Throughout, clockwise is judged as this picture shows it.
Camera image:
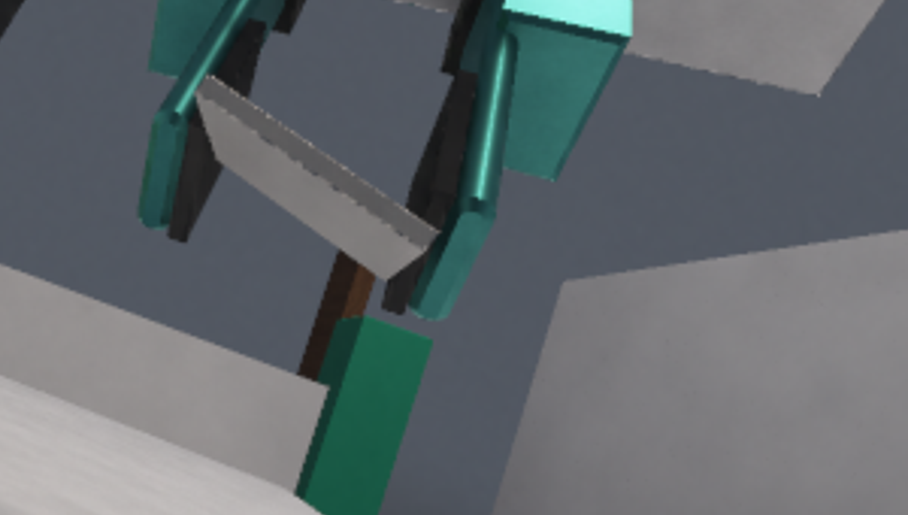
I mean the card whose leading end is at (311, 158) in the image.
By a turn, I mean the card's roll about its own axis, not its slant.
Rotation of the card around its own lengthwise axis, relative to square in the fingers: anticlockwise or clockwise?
clockwise
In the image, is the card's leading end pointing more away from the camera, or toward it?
toward
